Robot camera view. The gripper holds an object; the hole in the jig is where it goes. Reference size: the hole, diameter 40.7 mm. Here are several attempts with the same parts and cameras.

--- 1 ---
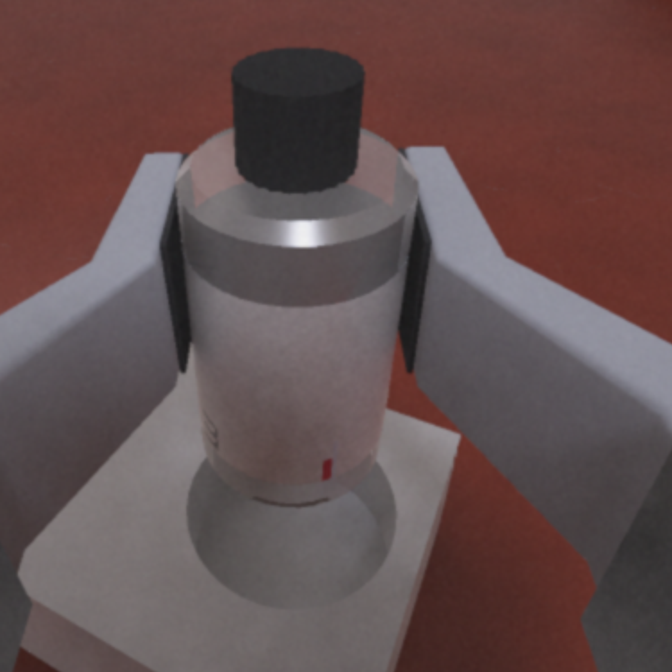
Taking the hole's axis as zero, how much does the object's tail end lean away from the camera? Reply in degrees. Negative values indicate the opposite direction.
0

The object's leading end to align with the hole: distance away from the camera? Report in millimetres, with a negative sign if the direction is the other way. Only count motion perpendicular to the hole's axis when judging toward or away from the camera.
+0.4
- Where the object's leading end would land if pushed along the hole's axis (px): (290, 504)

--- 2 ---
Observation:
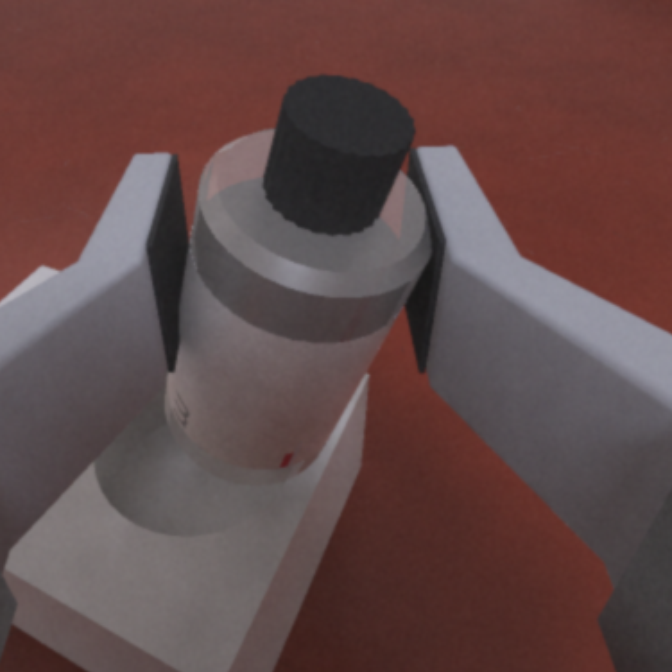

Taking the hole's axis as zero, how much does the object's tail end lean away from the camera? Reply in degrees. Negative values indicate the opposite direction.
-10

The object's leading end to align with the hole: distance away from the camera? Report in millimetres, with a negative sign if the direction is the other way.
+4.4
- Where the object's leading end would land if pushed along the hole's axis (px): (250, 449)

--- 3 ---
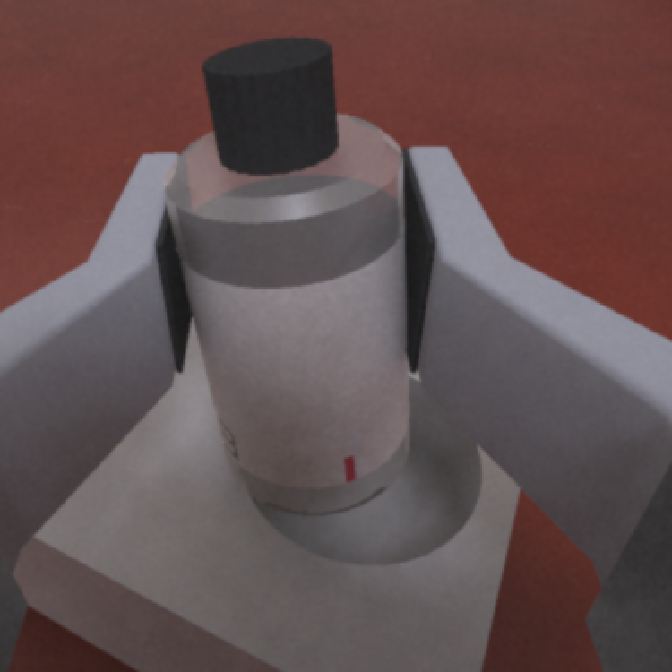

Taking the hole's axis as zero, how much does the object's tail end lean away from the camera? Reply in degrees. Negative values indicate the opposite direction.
+5

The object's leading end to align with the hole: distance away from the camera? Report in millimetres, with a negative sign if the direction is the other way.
+1.4
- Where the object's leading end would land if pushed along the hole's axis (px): (316, 452)

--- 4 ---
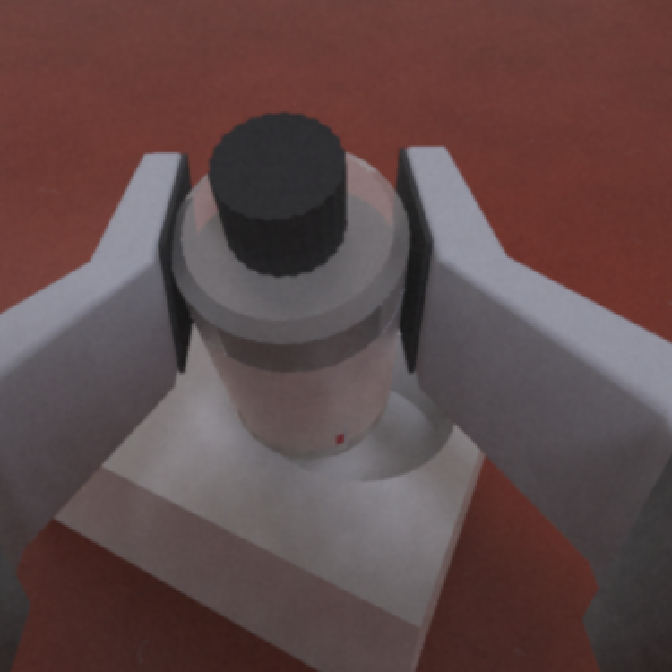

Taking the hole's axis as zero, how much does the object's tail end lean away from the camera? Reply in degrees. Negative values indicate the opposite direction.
-21

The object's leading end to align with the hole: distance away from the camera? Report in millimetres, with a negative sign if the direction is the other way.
+2.4
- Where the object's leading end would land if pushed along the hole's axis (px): (309, 399)

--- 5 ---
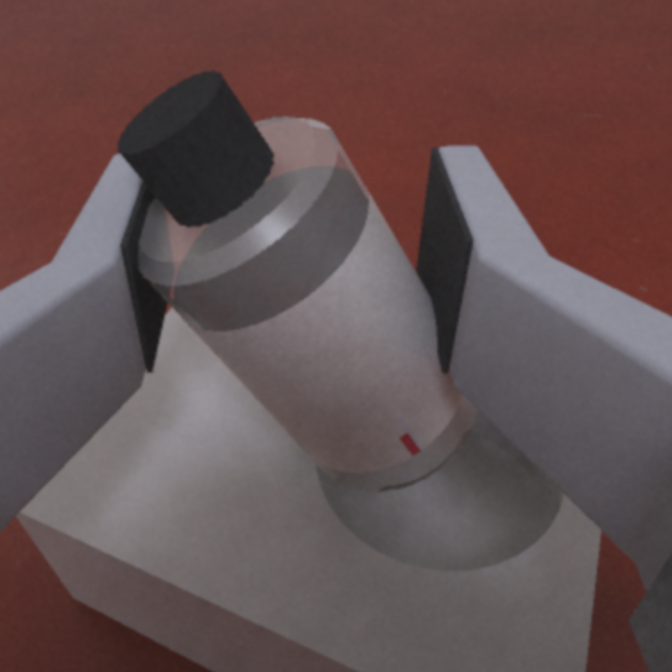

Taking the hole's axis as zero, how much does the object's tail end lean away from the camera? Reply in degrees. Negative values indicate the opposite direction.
-5

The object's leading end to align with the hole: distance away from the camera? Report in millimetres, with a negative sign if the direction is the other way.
-3.4
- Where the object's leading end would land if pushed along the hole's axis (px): (394, 436)

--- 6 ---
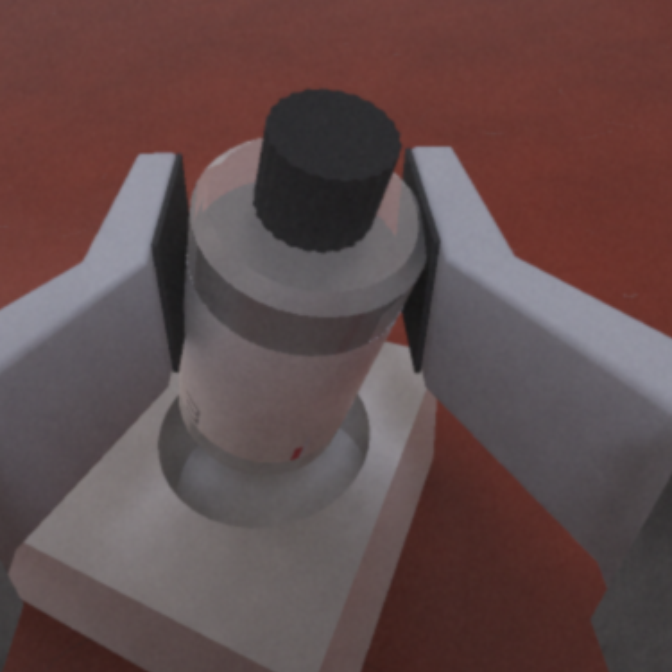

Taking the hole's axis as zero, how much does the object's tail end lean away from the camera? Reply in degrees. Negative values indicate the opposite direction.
-16

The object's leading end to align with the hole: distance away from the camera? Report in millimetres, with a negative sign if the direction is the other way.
-2.3
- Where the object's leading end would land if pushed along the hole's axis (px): (263, 419)
